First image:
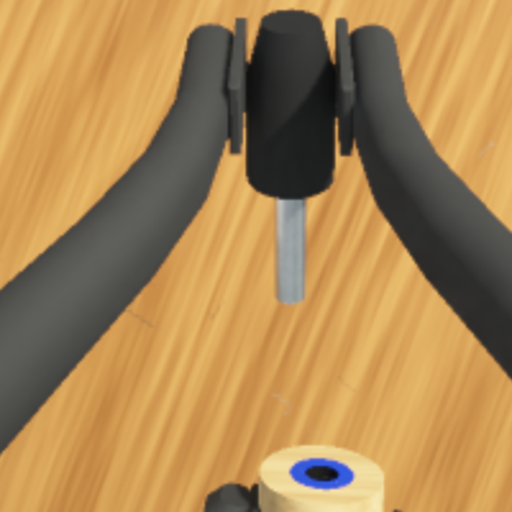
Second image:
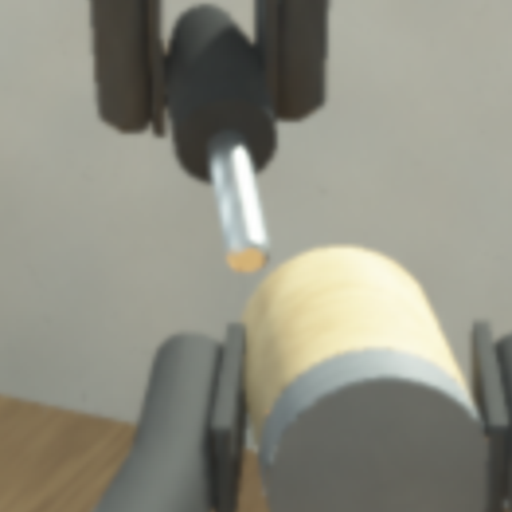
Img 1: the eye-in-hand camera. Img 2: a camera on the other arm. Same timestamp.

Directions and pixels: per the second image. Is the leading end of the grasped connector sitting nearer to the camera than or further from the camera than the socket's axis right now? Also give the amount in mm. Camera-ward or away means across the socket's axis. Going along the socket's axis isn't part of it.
0 mm

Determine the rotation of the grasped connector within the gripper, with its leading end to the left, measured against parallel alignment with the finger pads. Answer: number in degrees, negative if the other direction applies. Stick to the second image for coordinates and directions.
0

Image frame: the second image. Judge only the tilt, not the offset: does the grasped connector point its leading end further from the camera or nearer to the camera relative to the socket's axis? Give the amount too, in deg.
19° further

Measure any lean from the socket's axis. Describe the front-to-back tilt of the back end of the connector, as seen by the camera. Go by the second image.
Leaning toward the camera
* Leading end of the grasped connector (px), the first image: (289, 298)
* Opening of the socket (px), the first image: (322, 473)
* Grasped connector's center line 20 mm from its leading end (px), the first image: (290, 161)
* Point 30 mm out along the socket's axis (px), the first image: (333, 243)
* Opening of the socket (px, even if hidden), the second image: (335, 340)
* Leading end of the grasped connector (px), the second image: (249, 260)
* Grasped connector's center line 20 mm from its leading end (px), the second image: (223, 131)
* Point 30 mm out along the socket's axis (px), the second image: (295, 214)
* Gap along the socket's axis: 22 mm
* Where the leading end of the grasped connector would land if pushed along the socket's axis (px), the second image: (272, 360)
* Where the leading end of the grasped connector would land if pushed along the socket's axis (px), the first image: (281, 466)

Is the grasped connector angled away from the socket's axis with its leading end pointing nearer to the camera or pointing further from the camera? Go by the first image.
Further

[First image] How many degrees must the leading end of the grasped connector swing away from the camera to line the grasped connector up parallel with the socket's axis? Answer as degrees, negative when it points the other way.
-19
